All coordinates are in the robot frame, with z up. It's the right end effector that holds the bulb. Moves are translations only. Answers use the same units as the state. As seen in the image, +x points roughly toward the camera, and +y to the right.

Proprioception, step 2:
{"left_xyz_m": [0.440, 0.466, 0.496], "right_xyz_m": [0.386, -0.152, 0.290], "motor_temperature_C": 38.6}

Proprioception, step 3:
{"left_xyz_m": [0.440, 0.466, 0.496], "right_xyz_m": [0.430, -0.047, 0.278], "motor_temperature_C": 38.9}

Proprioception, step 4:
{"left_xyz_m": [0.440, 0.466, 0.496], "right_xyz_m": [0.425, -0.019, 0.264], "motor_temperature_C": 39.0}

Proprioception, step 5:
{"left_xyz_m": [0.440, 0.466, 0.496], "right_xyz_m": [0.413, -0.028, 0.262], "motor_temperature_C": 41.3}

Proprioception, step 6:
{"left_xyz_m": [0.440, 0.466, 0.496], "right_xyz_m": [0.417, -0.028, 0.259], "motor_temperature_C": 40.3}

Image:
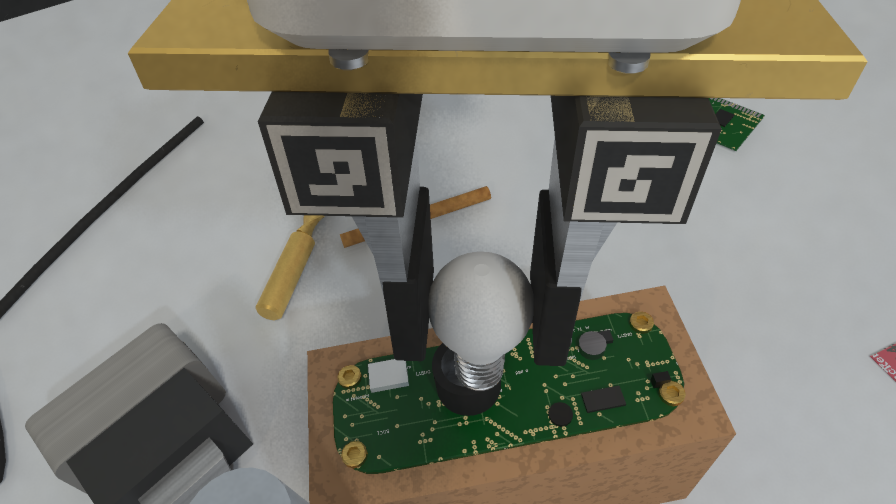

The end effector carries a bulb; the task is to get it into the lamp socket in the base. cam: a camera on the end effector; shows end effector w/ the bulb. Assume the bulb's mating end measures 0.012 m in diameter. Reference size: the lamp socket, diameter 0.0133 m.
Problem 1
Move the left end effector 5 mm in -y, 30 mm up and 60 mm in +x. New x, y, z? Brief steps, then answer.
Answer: Now at [0.440, 0.466, 0.496]
Move by [0.060, -0.005, 0.030]
x: 0.440 + 0.060 = 0.500
y: 0.466 - 0.005 = 0.461
z: 0.496 + 0.030 = 0.526
So: [0.500, 0.461, 0.526]

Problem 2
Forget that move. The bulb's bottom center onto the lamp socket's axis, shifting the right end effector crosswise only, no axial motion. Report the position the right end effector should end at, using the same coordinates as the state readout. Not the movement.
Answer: [0.409, -0.032, 0.259]
